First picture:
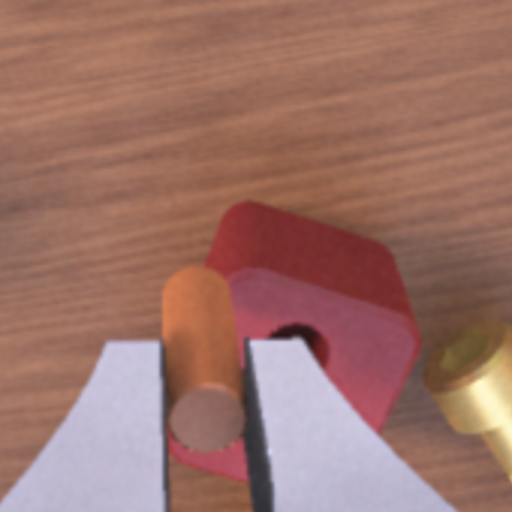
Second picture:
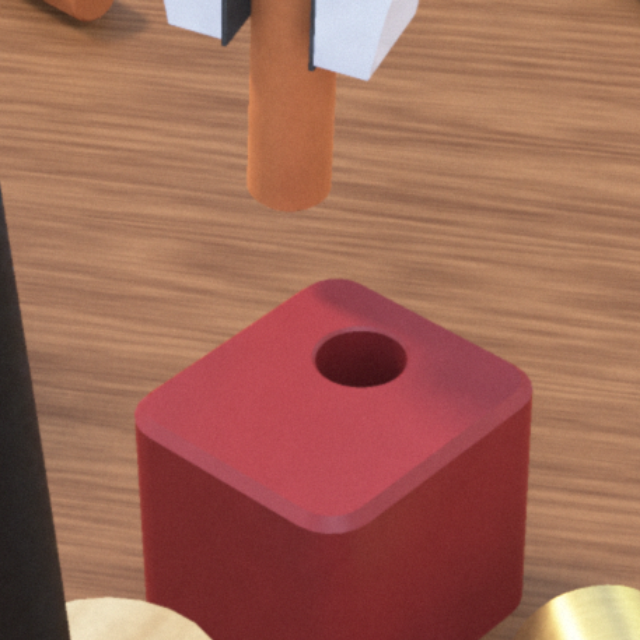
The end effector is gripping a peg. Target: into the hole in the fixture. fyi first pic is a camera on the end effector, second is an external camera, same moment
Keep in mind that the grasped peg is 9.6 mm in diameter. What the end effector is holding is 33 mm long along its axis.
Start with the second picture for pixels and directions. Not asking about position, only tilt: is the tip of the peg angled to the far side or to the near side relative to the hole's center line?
far side

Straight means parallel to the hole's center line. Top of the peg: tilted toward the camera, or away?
Toward

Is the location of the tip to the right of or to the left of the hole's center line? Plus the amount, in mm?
left, 8.0 mm

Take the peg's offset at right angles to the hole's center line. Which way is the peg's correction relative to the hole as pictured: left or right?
Right

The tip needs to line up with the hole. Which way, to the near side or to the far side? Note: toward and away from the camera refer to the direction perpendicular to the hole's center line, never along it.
near side

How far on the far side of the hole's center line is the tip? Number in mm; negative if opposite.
18.8

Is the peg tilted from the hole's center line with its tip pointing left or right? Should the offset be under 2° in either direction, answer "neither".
left
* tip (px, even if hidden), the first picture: (196, 296)
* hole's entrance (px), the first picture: (295, 355)
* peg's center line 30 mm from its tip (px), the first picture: (206, 407)
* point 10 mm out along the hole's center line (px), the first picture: (298, 386)
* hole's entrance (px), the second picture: (361, 356)
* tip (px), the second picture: (289, 187)
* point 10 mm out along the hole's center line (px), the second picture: (361, 285)
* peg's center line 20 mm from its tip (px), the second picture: (294, 45)
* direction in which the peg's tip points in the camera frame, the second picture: [-0.01, 0.70, 0.72]
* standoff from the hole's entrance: 10.0 mm
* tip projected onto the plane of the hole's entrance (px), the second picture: (290, 257)
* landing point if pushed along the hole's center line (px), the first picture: (198, 269)
